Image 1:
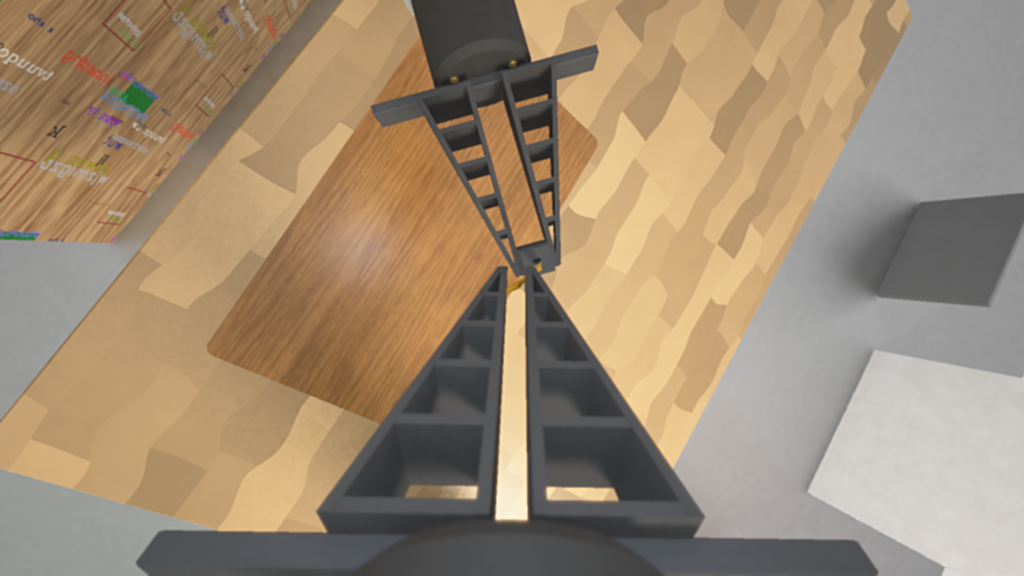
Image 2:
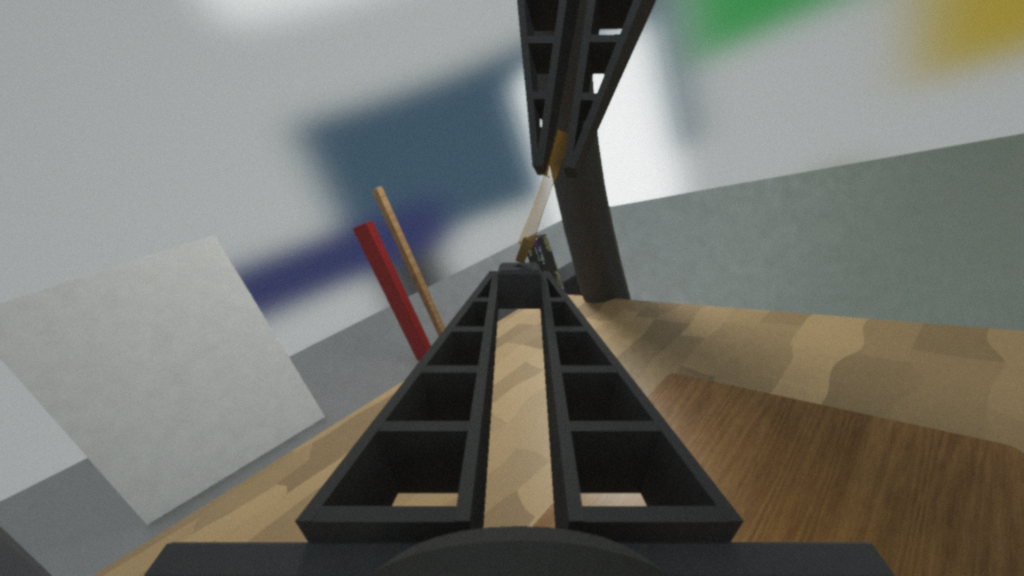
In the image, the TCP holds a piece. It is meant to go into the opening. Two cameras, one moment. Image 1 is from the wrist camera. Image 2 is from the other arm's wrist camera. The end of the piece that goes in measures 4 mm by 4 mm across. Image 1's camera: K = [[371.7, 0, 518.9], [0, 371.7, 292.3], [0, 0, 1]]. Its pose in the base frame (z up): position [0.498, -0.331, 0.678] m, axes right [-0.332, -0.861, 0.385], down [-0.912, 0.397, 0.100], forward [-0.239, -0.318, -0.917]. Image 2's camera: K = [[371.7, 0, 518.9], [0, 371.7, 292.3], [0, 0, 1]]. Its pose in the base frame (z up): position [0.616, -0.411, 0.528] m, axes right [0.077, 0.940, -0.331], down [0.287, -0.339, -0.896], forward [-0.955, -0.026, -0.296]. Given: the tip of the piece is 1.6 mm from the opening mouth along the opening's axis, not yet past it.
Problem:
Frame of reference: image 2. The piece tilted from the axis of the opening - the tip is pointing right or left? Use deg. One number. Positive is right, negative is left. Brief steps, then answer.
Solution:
Tip at (519, 260)
50 mm back along its center line: (561, 143)
If it were straight, that would be at (519, 136)
The difference has a component of 42.4 px right
At about 2.56 px/mm, that's 42.4 / 2.56 = 16.6 mm
Its back end leans asin(16.6 / 50) = 19° that way, so its tip points left
=> -19
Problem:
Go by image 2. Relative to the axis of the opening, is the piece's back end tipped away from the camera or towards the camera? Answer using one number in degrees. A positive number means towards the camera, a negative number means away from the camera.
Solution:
4
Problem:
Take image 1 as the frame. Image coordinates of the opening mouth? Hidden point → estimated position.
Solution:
(537, 262)
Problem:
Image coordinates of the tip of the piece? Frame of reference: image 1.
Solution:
(538, 266)
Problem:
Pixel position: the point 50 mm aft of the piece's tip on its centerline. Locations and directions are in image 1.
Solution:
(513, 287)
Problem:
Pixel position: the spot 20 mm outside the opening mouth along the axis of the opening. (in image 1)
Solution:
(542, 268)
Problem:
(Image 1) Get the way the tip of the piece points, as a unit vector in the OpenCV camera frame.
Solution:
[0.26, -0.24, 0.93]
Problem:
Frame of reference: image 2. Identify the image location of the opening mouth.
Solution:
(519, 265)
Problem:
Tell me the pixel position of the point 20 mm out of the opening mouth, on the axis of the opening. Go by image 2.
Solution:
(519, 218)
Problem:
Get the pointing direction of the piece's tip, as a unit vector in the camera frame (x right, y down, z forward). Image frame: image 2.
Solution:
[-0.33, 0.88, 0.34]
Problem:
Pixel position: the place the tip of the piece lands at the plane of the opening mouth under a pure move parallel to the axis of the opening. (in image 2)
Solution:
(519, 264)
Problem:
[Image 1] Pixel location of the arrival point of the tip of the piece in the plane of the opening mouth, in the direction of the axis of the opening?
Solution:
(538, 266)
